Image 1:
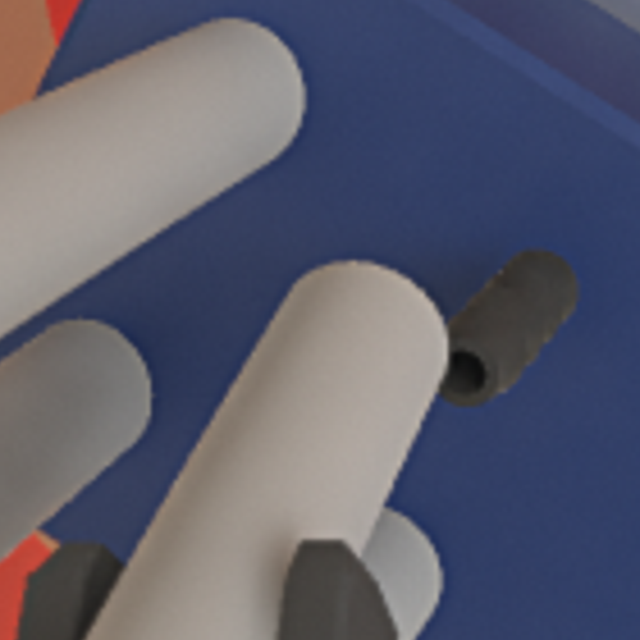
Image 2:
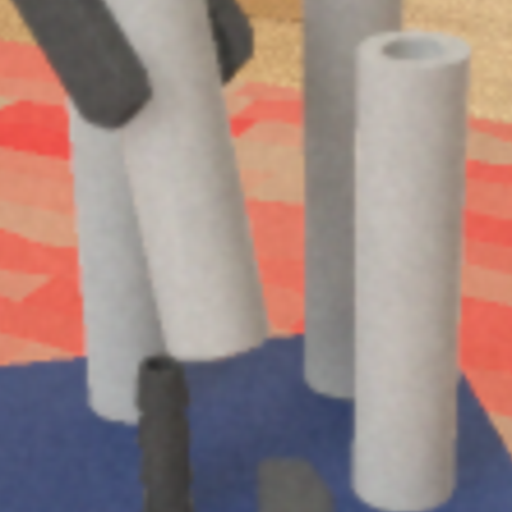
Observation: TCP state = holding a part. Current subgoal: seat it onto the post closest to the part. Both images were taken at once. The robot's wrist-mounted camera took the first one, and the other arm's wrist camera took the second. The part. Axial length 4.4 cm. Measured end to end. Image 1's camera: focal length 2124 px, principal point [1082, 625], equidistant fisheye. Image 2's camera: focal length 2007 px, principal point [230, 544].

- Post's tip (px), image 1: [463, 372]
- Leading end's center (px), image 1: [364, 337]
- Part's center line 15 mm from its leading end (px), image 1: [280, 495]
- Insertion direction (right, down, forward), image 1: [0.01, -0.42, 0.91]
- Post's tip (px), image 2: [160, 364]
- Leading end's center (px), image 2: [219, 343]
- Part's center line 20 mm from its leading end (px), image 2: [174, 128]
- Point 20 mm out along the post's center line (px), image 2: [149, 157]
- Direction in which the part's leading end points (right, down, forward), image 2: [0.19, 0.89, 0.41]
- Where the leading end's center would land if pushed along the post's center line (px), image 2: [219, 354]
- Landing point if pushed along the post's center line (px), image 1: [371, 330]
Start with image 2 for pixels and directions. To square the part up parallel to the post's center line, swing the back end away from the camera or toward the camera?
Toward
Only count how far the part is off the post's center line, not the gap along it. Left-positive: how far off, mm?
-5 mm
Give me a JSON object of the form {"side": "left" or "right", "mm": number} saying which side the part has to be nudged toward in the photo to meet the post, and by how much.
{"side": "left", "mm": 5}
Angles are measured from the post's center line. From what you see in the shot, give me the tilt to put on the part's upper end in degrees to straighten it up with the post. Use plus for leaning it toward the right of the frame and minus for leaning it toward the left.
9°
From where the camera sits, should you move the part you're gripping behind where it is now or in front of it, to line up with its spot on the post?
In front
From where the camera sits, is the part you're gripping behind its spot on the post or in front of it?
Behind
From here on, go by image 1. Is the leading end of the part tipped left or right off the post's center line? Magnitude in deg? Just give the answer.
1° left
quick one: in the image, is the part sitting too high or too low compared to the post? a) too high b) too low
a
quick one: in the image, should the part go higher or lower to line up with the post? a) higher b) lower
b
